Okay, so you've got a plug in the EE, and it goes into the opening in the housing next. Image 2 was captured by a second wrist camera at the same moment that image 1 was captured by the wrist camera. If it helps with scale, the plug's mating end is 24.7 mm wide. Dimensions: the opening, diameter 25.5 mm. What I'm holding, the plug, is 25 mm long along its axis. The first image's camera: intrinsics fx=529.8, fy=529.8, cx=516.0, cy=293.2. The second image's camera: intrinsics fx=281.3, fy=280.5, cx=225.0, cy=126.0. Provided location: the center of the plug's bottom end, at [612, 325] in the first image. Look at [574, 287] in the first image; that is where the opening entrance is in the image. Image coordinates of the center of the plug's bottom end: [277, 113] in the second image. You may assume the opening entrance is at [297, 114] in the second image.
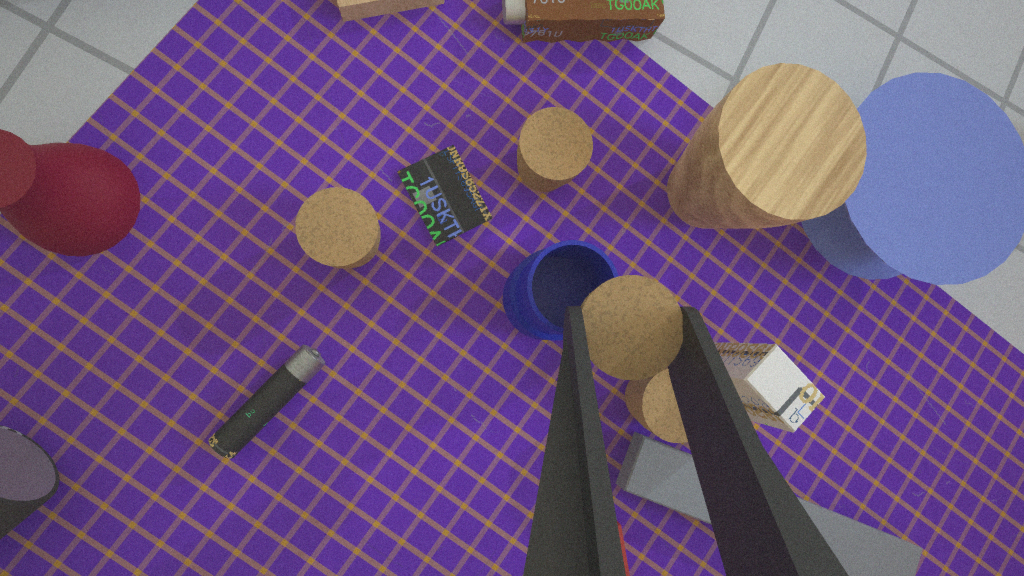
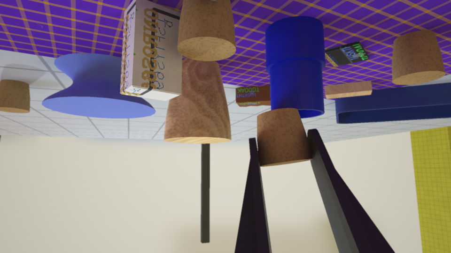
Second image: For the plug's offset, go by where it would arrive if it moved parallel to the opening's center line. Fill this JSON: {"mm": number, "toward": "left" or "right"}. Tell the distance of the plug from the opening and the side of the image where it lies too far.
{"mm": 10.3, "toward": "left"}
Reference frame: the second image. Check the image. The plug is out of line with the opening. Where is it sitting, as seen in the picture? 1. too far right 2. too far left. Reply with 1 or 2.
2
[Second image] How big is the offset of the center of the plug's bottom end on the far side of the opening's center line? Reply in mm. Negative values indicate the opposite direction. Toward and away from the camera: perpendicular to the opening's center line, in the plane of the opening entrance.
-12.2
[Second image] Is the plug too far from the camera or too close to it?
Too close to the camera, by 12.2 mm.
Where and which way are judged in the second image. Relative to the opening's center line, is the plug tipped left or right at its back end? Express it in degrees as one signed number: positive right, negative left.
+7
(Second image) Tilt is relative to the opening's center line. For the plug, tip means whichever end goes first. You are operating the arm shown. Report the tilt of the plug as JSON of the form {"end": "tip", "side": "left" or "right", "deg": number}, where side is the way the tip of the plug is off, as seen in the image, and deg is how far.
{"end": "tip", "side": "left", "deg": 7}
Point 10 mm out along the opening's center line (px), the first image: [582, 283]
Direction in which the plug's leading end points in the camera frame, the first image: [-0.01, 0.04, 1.00]
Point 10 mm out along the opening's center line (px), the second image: [297, 132]
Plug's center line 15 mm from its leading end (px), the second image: [282, 142]
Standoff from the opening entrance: 1.5 mm
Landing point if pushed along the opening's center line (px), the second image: [277, 111]
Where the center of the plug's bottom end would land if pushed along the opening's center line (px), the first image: [611, 325]
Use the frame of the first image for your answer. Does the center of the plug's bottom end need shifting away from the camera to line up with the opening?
No
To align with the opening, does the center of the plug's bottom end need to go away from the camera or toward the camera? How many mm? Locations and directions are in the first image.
8.9 mm toward
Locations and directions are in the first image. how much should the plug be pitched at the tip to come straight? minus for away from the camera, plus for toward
+8°
